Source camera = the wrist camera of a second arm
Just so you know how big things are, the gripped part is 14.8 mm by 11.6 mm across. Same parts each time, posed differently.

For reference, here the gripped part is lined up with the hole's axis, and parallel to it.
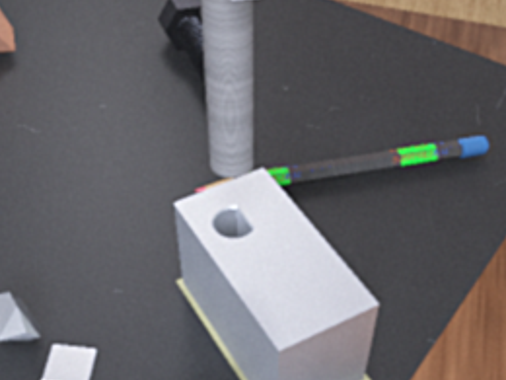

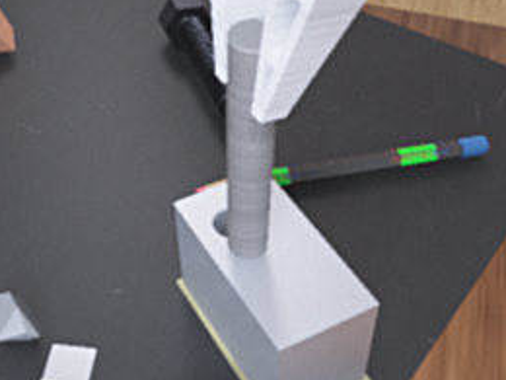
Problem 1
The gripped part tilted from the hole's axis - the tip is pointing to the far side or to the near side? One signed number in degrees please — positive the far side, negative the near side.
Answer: +3
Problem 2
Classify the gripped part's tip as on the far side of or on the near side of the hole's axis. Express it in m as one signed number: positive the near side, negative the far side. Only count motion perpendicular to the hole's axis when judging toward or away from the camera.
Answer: +0.011
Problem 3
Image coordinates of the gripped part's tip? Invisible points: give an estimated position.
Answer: (248, 243)
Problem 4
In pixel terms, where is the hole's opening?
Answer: (234, 221)
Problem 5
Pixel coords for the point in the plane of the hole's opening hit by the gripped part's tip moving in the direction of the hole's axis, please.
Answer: (248, 244)

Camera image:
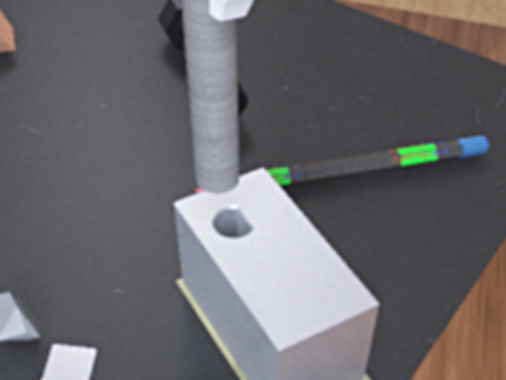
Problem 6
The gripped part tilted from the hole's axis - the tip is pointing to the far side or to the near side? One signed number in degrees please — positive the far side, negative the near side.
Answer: 0
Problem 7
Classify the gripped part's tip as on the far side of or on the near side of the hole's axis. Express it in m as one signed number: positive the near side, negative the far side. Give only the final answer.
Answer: +0.003
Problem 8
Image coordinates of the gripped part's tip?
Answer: (218, 179)
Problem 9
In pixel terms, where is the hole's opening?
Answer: (234, 221)
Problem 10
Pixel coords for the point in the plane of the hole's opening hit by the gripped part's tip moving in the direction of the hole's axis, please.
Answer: (220, 227)

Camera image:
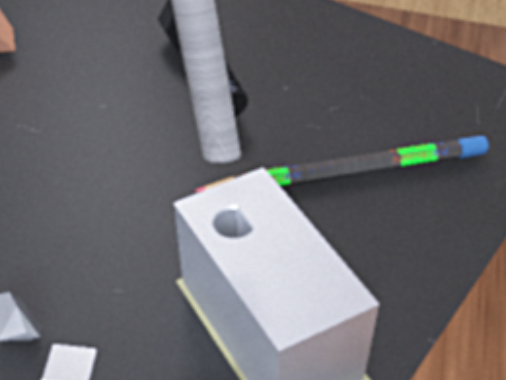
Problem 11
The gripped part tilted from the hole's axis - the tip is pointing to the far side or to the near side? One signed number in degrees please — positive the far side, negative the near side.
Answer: -16
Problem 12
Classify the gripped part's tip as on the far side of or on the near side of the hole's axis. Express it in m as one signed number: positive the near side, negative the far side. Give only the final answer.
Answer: -0.004
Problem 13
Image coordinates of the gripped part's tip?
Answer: (225, 153)
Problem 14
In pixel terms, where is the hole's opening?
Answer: (234, 221)
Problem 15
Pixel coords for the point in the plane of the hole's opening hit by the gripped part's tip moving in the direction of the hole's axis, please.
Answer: (227, 213)

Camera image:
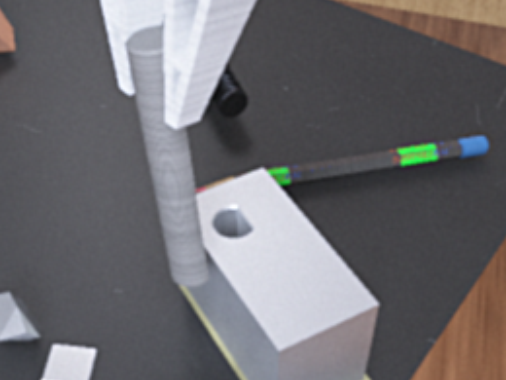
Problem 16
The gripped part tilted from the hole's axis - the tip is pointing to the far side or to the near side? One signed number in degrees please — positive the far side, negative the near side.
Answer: -6
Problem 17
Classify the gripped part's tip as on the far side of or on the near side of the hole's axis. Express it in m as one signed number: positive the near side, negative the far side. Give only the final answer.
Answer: +0.023
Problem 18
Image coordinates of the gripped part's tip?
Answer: (193, 272)
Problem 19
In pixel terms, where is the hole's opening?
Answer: (234, 221)
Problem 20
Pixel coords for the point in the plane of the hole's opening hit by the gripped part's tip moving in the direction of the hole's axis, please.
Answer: (193, 274)

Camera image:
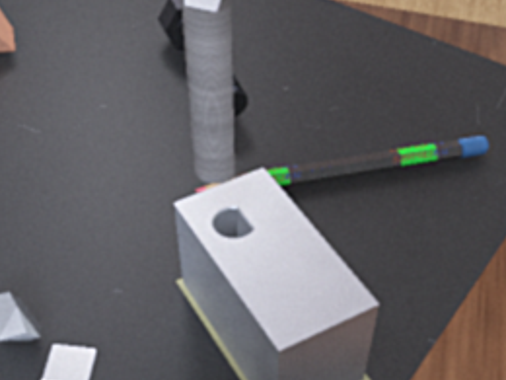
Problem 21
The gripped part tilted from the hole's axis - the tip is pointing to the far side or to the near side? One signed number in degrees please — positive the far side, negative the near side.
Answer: 0
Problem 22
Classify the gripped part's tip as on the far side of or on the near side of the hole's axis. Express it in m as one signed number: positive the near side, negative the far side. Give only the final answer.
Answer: +0.002
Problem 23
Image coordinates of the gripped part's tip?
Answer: (217, 170)
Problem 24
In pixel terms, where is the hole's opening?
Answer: (234, 221)
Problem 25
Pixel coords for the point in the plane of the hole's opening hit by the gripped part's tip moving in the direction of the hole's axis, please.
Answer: (219, 226)

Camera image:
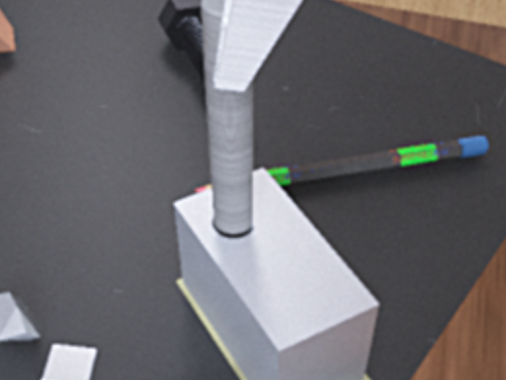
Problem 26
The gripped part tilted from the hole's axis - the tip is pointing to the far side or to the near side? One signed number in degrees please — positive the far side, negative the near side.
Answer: 0
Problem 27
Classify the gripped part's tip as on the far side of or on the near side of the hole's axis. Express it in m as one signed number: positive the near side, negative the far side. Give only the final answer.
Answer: 0.000
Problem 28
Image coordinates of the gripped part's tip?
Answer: (233, 219)
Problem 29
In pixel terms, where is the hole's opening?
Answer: (234, 221)
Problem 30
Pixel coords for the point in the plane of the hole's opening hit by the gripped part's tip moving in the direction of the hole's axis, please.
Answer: (234, 221)

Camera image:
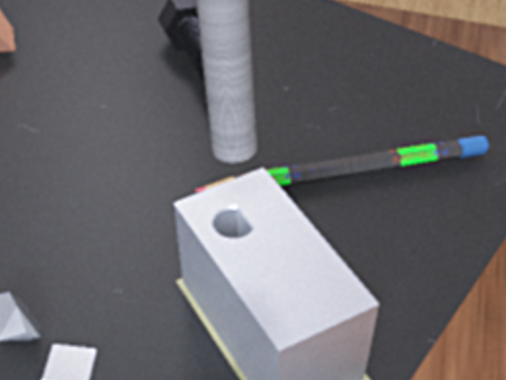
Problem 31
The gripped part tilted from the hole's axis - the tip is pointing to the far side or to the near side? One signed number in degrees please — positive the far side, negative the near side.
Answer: -6
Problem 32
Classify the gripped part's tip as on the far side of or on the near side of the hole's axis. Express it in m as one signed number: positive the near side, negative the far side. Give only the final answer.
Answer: -0.005
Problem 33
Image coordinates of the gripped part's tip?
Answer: (235, 150)
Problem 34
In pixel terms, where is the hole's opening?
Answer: (234, 221)
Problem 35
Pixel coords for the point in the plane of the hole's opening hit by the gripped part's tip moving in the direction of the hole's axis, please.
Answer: (236, 211)
